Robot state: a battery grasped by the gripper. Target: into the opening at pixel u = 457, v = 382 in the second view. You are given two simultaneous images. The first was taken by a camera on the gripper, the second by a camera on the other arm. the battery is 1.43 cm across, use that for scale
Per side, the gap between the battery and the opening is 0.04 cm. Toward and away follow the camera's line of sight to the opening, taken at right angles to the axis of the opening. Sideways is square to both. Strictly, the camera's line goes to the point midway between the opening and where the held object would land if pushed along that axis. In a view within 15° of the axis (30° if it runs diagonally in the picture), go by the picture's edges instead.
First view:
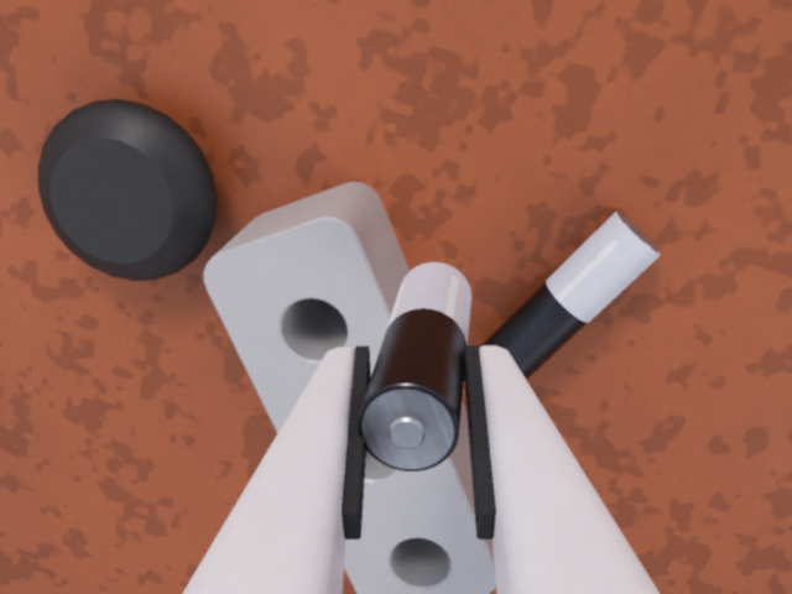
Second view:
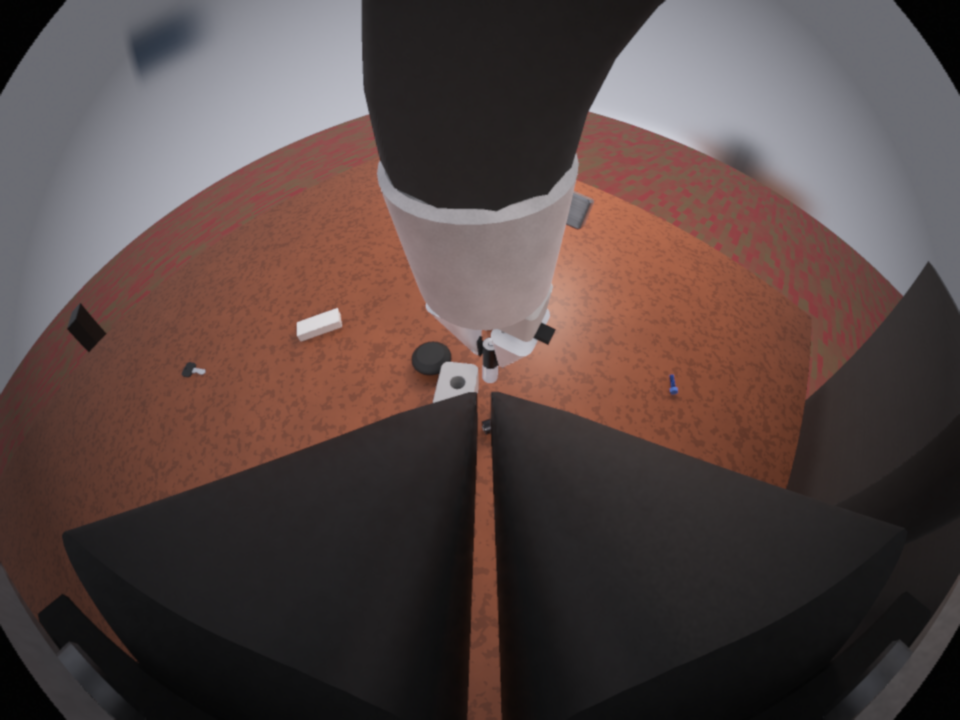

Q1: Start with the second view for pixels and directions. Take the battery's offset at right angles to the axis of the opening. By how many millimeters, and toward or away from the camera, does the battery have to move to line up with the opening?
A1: 3.1 mm away from the camera.
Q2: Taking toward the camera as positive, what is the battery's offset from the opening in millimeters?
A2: 3.1 mm
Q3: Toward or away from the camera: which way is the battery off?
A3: Toward the camera
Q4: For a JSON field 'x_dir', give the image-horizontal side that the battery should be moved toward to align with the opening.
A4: left
